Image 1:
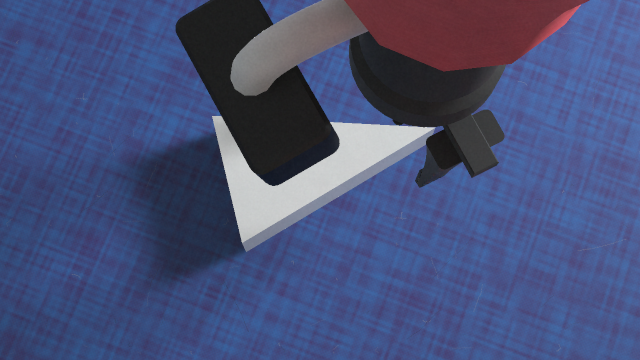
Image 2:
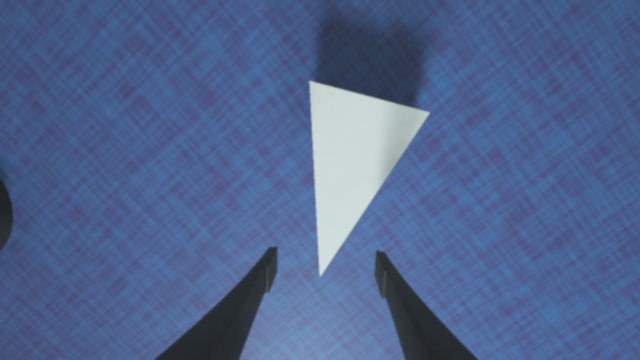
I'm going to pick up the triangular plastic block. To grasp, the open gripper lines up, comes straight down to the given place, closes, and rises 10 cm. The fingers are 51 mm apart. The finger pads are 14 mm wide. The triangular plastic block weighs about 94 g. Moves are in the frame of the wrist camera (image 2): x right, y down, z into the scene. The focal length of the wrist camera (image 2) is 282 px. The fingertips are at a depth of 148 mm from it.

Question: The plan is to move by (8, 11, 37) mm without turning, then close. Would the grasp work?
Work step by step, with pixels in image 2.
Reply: Open fingertips: (297, 259) and (375, 262)
Their height above the table: 11 mm
Way in: clear.
The fingers overlap it by 18 mm from their tips.
Width at the pads: 5 mm
Once gripped, the pads press on it about 15° from head-on.
Weight: about 94 g
Center of mass: (350, 159), 66 mm horizontally from the middle of where it's gripped
The pads can hold that.
Answer: Yes

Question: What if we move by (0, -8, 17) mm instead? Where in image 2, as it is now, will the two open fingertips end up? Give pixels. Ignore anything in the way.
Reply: (282, 237) and (369, 240)

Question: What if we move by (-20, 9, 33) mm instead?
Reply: (254, 258) and (333, 261)

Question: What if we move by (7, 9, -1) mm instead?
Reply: (290, 276) and (388, 280)

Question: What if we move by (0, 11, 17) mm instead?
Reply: (282, 269) and (369, 272)

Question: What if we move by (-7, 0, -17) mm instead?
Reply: (257, 268) and (367, 273)
